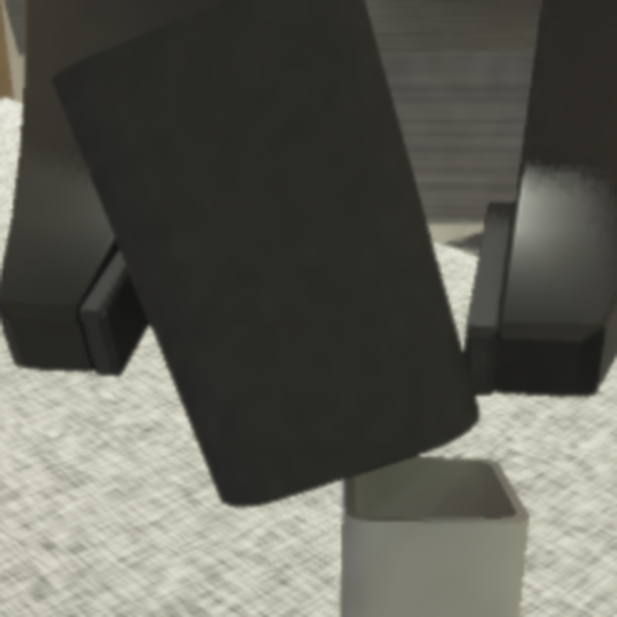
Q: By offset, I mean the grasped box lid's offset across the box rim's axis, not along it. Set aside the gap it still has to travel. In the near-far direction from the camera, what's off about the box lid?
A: It's too near the camera.
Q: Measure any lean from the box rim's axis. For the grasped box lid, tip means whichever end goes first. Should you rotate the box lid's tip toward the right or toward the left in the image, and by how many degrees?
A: Toward the left, 20°
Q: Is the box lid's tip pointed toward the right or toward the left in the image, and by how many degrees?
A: Toward the right, 20°
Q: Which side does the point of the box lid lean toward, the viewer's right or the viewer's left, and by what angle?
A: The viewer's right, 20°
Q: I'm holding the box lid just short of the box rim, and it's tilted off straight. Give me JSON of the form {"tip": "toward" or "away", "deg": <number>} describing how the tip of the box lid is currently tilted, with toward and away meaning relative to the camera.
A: {"tip": "away", "deg": 3}
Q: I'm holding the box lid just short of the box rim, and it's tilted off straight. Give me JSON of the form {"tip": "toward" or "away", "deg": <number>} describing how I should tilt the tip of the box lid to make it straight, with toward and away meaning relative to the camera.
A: {"tip": "toward", "deg": 3}
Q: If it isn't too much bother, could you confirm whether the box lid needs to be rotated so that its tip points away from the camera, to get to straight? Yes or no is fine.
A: No
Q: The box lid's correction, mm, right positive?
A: 6.2 mm
